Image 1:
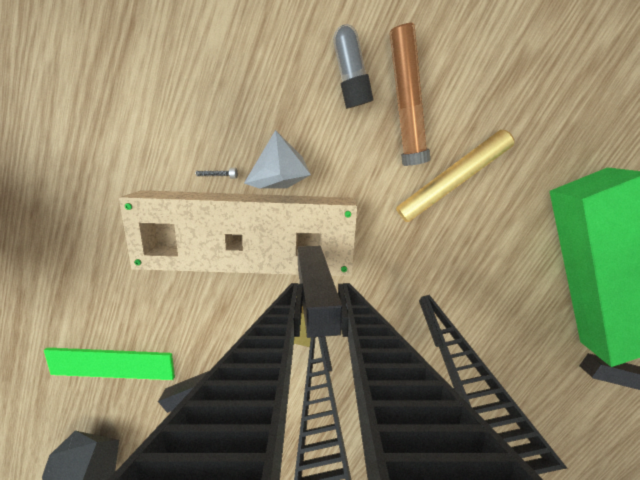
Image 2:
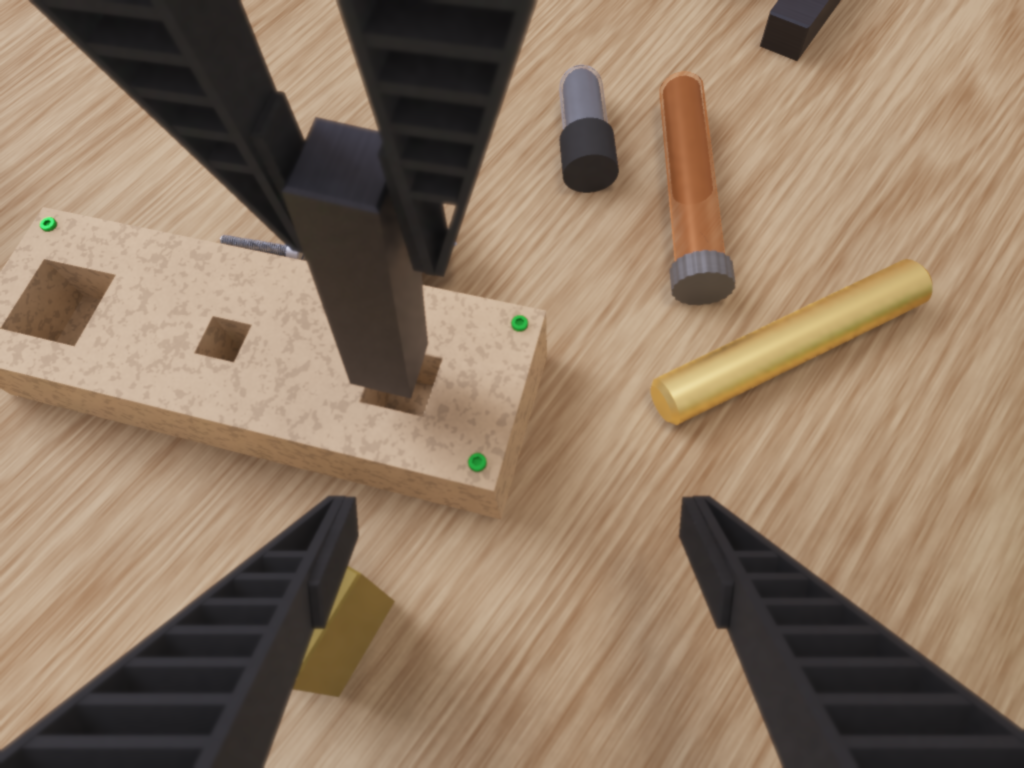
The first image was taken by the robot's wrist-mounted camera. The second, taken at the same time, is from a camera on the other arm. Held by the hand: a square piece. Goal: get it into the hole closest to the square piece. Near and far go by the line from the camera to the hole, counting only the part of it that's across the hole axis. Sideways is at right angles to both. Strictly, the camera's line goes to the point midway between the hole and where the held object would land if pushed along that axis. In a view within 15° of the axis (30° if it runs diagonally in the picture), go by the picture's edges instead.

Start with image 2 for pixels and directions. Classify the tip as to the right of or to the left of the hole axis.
Left

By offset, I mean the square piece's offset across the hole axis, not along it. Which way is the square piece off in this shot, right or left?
It's off to the left.

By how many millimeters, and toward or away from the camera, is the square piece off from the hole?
2 mm toward the camera.

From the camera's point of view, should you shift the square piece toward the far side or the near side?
The far side

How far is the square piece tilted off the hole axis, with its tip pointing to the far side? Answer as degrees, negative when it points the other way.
+4

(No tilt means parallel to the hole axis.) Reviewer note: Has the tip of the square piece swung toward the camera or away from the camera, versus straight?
The tip has swung 4° away from the camera.

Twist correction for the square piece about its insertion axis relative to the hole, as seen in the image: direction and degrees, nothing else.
clockwise 2°

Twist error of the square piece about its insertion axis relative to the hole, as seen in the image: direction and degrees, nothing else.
counterclockwise 2°

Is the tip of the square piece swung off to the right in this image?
No.

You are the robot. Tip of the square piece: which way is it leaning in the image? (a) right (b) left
b
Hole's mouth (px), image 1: (308, 245)
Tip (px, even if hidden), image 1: (309, 256)
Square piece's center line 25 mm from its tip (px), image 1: (313, 274)
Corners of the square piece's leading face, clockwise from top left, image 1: (298, 247), (319, 246), (319, 265), (298, 266)
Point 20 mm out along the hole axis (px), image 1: (307, 256)
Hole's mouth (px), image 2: (401, 379)
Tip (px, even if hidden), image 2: (390, 364)
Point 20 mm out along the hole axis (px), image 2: (384, 341)
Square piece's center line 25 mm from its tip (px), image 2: (378, 311)
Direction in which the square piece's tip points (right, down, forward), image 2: [-0.06, 0.40, 0.91]
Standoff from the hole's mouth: 14 mm
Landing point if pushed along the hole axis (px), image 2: (401, 389)
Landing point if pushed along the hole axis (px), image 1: (309, 248)

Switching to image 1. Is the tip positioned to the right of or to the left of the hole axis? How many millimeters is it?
Right, 1 mm

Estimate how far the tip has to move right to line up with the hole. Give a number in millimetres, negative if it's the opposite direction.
-1
